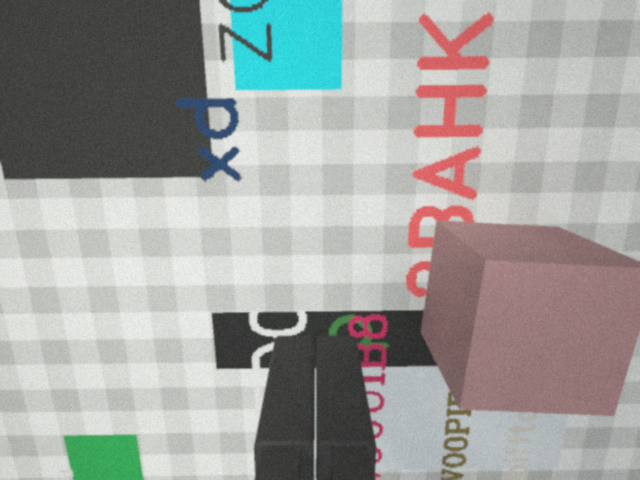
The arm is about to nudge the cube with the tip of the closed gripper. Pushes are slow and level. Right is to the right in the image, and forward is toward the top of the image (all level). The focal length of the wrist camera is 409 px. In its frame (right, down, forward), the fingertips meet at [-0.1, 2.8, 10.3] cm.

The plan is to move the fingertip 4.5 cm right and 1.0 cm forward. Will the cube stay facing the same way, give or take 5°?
Yes
